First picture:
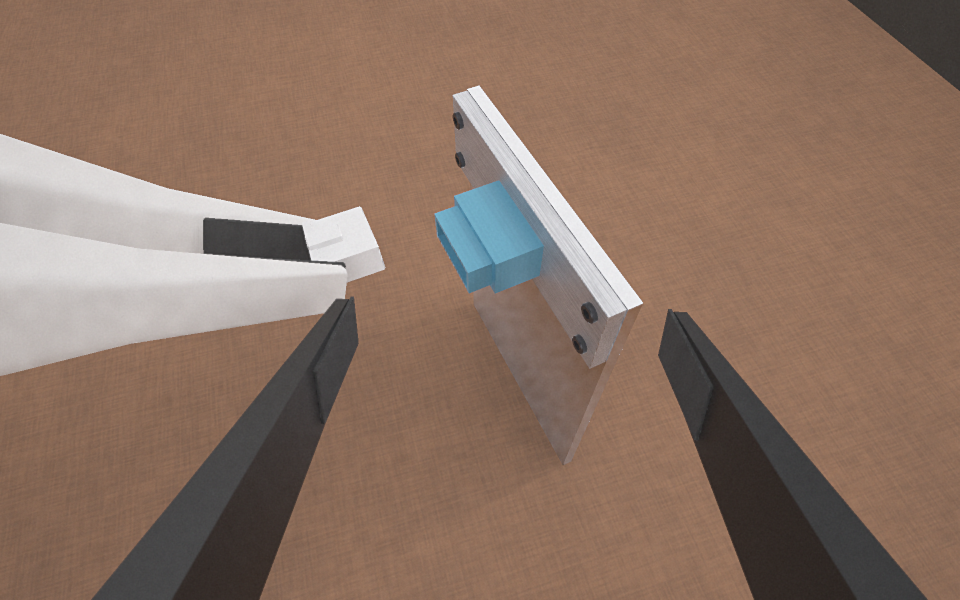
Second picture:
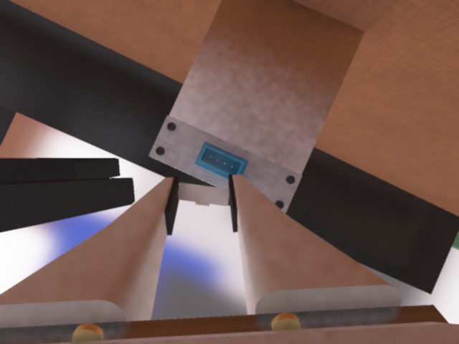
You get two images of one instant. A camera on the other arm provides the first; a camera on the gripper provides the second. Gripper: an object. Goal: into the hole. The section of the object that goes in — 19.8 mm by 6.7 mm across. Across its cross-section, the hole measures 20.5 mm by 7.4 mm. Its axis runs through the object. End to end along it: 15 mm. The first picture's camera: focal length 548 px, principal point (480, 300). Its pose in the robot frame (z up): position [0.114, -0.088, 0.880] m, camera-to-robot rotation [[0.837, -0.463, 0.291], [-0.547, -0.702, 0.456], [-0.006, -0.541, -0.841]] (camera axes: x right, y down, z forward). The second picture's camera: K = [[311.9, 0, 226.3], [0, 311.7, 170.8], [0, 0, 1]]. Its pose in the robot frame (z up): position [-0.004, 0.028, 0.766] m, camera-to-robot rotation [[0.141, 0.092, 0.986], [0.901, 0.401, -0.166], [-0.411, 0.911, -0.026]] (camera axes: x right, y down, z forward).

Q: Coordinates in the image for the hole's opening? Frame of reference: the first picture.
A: (451, 253)
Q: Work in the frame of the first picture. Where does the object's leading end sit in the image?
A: (372, 236)
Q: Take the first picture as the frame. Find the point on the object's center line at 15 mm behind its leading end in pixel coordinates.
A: (313, 256)
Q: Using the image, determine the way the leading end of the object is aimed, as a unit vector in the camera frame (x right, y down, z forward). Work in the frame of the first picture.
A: [0.92, -0.34, 0.18]
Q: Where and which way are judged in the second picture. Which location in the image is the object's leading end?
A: (204, 193)
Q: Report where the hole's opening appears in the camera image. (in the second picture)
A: (221, 161)
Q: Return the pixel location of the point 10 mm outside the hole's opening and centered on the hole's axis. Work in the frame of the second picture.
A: (220, 160)
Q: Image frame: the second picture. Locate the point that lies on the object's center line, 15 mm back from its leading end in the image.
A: (203, 194)
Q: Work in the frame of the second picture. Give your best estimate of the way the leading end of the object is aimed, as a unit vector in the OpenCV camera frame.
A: [-0.04, 0.04, 1.00]
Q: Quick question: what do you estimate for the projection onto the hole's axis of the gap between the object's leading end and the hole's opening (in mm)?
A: 20.0 mm
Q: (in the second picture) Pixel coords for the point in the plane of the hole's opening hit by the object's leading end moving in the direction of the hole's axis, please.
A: (208, 192)
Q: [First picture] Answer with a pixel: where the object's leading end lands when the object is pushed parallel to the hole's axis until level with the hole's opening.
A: (447, 209)
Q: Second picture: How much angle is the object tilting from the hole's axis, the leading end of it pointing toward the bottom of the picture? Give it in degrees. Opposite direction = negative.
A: 0
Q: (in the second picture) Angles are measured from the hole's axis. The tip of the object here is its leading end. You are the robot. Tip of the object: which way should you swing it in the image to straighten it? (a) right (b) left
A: a
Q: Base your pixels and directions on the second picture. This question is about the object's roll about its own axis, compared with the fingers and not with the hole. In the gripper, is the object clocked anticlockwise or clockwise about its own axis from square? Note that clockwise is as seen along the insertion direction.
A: Clockwise
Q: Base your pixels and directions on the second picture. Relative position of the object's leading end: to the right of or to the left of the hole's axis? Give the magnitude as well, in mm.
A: Left, 6.9 mm
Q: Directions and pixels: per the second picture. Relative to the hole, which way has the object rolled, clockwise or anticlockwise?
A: Anticlockwise
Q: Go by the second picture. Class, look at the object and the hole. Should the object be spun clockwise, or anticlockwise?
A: clockwise
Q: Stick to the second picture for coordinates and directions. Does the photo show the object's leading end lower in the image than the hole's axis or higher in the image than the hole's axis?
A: Lower
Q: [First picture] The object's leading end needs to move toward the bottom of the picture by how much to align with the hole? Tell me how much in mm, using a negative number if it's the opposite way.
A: 11.1
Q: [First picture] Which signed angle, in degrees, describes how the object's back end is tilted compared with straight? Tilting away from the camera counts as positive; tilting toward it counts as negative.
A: +3°
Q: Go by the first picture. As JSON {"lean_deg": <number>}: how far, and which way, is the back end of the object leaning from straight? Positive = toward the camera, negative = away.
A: {"lean_deg": -3}
